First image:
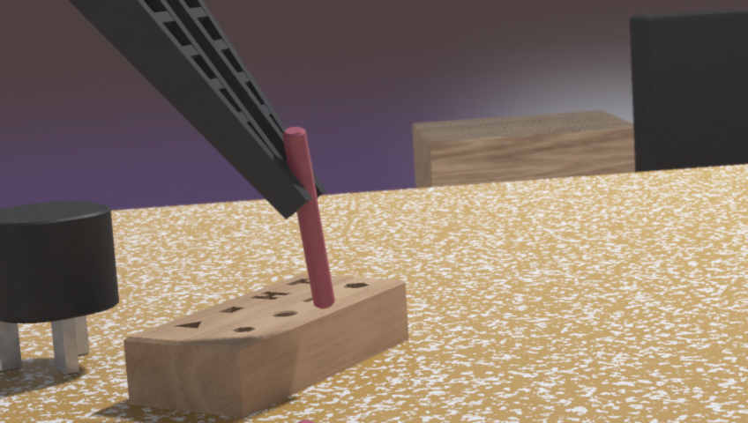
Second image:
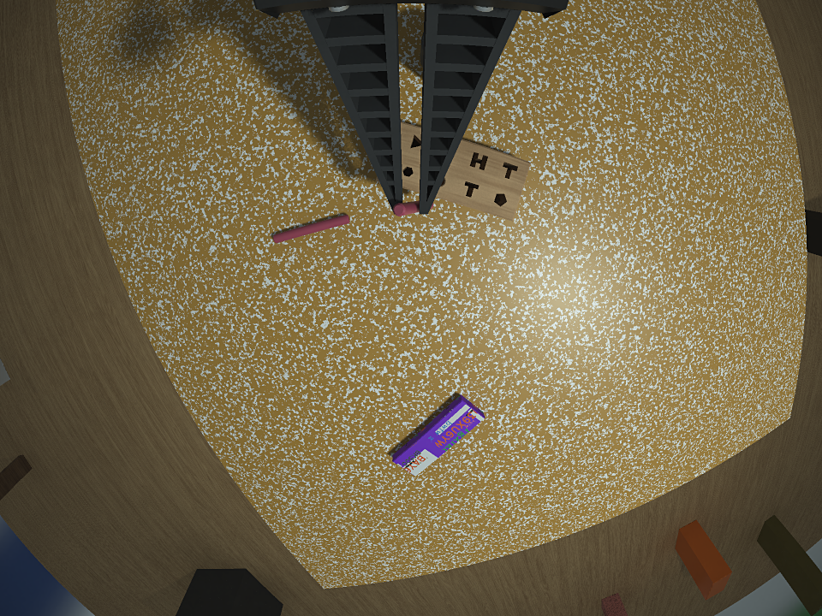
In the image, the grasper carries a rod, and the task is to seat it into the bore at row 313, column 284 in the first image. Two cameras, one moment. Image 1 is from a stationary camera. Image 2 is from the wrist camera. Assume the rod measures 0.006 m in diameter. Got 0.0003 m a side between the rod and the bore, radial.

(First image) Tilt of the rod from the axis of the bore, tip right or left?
right

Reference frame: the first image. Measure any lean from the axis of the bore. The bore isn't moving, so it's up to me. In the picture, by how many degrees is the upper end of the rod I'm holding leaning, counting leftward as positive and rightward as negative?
6°

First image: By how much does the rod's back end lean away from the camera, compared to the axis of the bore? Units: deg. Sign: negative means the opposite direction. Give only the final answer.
-17

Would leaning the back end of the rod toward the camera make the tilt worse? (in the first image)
Yes

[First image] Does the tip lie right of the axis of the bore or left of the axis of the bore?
right

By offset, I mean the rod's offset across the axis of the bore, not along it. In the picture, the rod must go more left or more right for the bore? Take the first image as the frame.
More left

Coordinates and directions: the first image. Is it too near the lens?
Yes

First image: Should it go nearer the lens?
No
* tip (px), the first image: [324, 304]
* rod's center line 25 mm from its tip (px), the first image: [310, 223]
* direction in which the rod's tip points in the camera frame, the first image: [0.14, 0.89, 0.44]
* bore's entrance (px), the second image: [439, 180]
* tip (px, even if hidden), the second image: [428, 204]
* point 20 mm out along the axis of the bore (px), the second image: [442, 180]
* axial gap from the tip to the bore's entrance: 4.0 mm
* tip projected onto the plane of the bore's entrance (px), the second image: [428, 204]
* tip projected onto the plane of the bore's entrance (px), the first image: [325, 319]

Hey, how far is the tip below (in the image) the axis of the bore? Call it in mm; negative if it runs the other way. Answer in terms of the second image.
14.0

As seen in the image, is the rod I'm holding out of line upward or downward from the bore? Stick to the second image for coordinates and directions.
downward
